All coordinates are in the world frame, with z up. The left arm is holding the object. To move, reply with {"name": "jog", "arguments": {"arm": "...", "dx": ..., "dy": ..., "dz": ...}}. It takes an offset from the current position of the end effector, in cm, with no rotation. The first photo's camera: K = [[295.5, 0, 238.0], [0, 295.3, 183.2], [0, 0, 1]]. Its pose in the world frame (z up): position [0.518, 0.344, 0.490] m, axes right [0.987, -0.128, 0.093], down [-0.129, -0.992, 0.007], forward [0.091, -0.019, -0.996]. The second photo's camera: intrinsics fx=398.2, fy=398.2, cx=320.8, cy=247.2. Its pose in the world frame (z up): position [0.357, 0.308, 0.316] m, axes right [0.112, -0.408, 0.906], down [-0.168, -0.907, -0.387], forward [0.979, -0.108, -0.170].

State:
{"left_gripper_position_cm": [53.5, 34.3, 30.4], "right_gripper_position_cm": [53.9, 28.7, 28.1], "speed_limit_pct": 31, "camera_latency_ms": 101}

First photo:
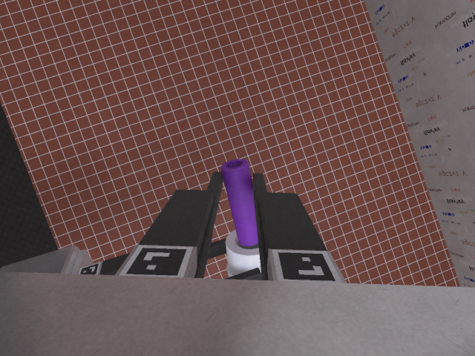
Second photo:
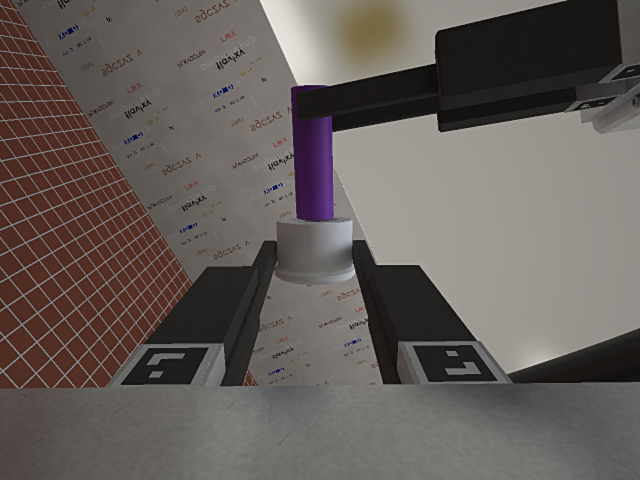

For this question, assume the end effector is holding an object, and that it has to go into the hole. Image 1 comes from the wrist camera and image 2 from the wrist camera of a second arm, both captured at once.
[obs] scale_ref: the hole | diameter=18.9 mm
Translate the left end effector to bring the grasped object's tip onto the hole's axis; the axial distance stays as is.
{"name": "jog", "arguments": {"arm": "left", "dx": 0.0, "dy": 0.0, "dz": 0.0}}
